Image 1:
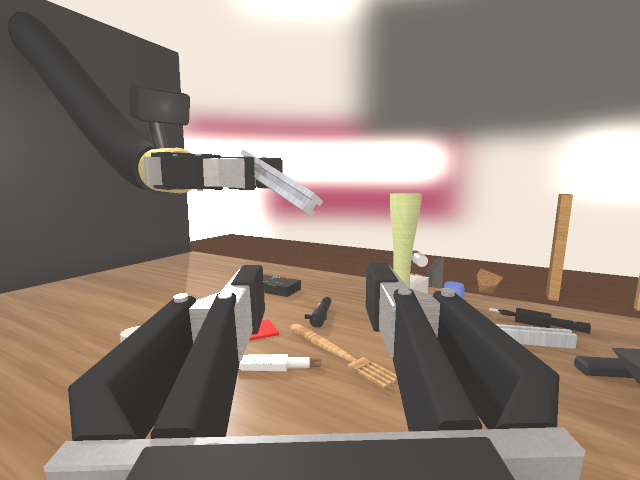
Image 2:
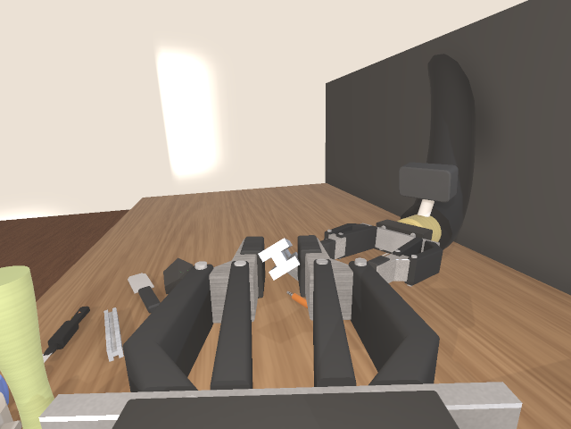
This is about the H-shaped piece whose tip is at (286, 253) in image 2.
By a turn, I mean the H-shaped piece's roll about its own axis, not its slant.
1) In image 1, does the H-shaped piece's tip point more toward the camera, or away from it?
Toward

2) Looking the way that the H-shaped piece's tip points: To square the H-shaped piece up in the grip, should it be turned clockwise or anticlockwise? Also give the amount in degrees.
Clockwise, 30°

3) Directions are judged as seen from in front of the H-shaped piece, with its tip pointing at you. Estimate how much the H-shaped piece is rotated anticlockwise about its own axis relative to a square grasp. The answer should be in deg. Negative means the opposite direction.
-30
